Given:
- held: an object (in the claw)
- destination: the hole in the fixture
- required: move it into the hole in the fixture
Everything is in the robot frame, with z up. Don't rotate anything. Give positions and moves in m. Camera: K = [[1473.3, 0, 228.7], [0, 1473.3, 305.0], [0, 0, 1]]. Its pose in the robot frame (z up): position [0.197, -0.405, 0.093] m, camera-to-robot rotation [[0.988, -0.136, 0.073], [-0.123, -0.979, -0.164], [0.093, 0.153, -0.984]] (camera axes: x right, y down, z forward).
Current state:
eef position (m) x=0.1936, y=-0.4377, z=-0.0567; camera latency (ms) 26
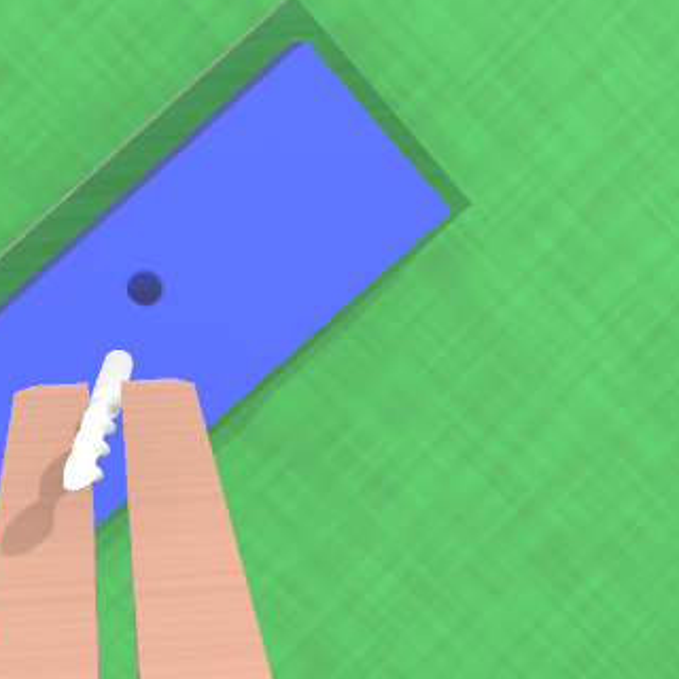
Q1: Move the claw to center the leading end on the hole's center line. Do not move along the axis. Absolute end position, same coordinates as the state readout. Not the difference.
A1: x=0.1980, y=-0.4311, z=-0.0567
